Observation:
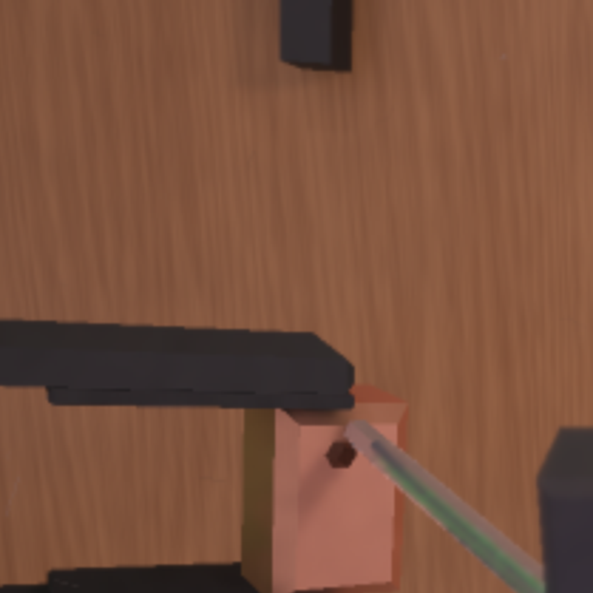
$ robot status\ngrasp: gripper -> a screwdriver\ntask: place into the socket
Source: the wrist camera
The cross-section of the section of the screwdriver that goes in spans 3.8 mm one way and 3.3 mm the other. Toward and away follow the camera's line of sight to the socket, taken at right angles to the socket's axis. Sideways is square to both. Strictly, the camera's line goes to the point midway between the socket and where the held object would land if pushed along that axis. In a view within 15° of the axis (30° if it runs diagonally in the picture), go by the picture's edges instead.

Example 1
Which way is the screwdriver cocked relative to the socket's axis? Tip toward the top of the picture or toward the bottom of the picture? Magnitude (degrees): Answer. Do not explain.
up, 4 degrees
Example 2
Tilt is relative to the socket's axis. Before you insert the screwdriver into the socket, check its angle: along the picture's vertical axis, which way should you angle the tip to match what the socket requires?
Down
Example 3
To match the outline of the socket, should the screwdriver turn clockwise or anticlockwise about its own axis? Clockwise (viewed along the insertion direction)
clockwise
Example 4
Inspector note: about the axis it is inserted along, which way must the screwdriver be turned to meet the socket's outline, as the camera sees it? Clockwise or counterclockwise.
clockwise
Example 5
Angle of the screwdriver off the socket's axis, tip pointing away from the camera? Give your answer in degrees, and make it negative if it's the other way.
0
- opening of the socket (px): (341, 454)
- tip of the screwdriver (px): (357, 431)
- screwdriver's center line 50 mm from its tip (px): (508, 562)
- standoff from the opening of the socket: 0.7 mm
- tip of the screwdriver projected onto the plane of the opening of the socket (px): (355, 430)
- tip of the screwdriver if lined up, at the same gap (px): (343, 455)
